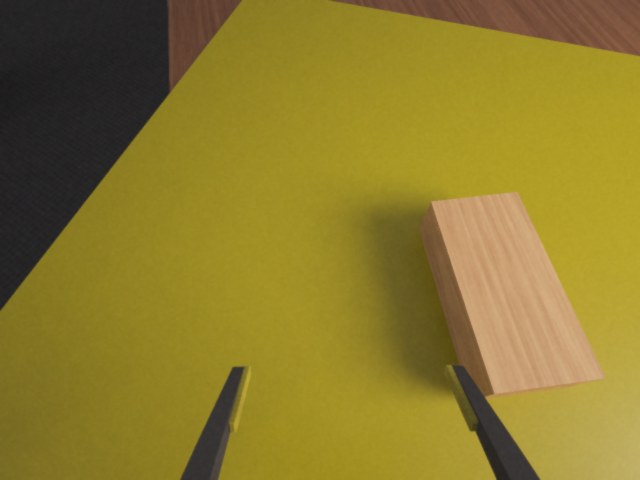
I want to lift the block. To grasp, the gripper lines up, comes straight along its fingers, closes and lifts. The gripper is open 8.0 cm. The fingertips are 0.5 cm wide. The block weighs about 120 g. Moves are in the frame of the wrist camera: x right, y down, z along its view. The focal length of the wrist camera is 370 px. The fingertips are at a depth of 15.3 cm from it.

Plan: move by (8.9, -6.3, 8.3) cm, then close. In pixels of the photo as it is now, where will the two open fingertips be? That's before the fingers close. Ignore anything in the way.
(413, 225) and (539, 224)

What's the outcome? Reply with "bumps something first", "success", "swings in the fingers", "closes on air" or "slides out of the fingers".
success
